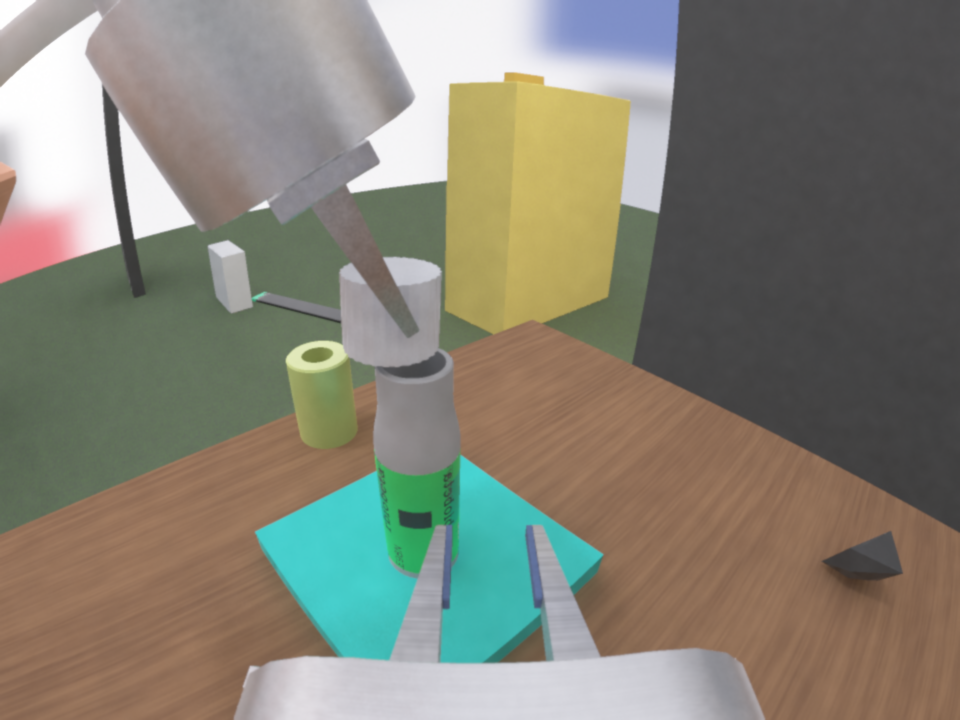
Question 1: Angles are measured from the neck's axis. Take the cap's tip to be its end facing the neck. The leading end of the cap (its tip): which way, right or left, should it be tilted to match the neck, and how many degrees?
Right, 2°

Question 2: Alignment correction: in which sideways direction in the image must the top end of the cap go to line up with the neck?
Left

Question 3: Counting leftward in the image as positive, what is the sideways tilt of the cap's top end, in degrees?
-2°

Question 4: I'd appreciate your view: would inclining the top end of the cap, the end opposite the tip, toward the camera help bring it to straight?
Yes

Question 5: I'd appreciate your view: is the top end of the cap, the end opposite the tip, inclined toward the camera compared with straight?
No

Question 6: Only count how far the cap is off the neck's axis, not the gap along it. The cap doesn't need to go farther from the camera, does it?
No, it doesn't.

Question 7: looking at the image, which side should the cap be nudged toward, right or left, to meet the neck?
right
